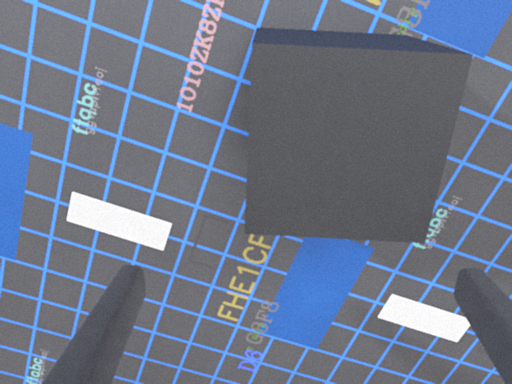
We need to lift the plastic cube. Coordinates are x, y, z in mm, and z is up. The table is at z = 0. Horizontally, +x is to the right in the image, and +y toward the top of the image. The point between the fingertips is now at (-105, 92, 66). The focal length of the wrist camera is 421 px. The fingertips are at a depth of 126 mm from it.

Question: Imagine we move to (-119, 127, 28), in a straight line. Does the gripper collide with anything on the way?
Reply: Yes.
